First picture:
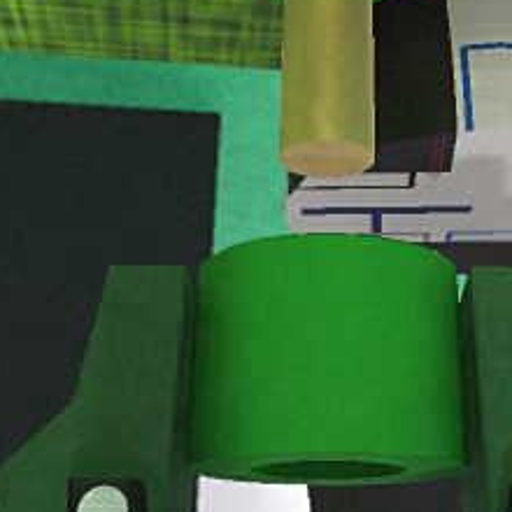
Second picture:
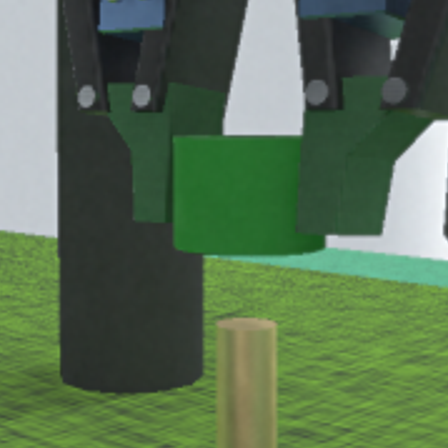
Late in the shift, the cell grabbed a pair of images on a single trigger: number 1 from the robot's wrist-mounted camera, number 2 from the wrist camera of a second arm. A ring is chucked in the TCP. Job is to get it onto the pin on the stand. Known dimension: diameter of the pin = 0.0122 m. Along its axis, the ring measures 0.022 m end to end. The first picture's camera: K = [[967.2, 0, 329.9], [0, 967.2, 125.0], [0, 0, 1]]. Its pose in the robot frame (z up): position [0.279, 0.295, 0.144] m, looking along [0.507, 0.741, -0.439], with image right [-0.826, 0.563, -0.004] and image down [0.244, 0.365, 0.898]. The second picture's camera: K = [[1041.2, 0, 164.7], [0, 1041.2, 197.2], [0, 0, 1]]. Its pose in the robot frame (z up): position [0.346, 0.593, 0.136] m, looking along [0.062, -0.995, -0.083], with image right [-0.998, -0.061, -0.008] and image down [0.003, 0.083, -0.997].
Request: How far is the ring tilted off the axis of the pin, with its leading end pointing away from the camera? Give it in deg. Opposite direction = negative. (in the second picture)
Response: 0

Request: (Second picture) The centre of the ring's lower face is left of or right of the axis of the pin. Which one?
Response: right

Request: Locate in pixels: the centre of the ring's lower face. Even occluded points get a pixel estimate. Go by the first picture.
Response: (327, 275)

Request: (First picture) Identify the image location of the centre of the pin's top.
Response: (327, 159)

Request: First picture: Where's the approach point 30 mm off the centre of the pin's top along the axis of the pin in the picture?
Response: (325, 402)

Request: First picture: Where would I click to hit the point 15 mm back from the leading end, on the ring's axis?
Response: (327, 405)

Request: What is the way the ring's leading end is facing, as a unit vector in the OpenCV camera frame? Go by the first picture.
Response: [0.00, -0.90, 0.44]

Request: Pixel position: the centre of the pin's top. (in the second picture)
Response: (246, 323)

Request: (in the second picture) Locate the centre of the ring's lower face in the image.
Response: (249, 246)

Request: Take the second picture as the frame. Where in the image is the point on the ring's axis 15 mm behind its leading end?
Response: (250, 171)

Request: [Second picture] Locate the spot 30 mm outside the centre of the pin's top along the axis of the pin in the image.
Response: (246, 174)

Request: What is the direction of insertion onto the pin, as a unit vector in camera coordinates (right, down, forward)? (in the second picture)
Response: [0.01, 1.00, 0.08]

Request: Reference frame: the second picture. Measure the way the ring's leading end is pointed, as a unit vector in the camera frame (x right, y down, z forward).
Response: [0.00, 1.00, 0.09]

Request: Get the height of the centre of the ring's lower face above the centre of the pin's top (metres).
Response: 0.0155

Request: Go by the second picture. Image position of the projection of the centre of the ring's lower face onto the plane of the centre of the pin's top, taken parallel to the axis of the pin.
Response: (249, 323)

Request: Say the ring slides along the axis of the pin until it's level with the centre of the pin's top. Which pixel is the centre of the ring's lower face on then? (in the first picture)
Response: (328, 156)
